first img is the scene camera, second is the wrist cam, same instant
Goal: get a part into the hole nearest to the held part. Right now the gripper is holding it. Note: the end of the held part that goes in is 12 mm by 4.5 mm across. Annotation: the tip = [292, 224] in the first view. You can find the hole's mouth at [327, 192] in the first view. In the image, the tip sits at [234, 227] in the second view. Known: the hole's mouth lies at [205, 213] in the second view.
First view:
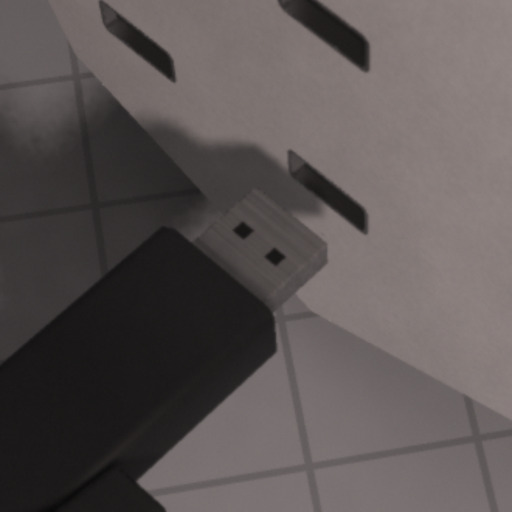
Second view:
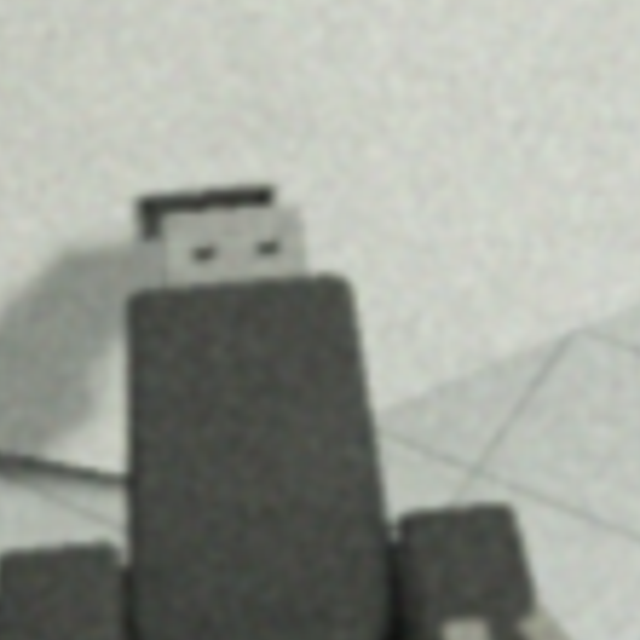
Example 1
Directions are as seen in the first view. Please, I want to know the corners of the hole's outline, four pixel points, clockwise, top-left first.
[290, 151], [364, 210], [364, 232], [292, 174]
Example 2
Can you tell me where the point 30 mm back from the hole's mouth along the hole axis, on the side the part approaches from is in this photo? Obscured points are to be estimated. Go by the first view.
[155, 345]
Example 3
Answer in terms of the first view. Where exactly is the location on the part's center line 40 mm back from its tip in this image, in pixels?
[46, 443]
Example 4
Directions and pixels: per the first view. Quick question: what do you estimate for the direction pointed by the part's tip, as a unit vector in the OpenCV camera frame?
[0.66, -0.66, 0.36]
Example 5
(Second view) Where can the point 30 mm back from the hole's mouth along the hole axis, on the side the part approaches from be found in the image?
[219, 458]
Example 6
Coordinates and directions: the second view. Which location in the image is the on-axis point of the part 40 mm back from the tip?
[262, 603]
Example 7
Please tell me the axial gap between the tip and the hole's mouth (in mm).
9 mm
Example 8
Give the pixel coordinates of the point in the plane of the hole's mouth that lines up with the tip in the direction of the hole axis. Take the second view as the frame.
[229, 164]
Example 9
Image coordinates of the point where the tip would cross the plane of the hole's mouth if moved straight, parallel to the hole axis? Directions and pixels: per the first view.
[342, 180]
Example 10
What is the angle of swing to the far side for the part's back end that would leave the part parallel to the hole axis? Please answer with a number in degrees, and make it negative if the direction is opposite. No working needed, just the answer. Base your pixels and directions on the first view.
0
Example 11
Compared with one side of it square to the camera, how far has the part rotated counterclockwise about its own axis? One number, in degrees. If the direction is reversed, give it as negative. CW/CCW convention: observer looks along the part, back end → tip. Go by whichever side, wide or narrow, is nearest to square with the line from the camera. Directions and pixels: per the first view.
24
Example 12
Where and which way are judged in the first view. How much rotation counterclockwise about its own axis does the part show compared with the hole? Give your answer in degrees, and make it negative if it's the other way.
-1
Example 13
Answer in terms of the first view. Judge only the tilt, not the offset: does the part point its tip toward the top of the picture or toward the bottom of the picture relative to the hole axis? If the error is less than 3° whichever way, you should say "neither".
neither
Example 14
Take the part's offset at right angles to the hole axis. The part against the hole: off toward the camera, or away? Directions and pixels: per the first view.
toward the camera
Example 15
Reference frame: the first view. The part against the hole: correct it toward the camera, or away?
away
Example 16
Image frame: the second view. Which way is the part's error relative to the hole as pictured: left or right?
Right
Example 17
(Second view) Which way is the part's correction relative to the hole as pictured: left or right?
Left
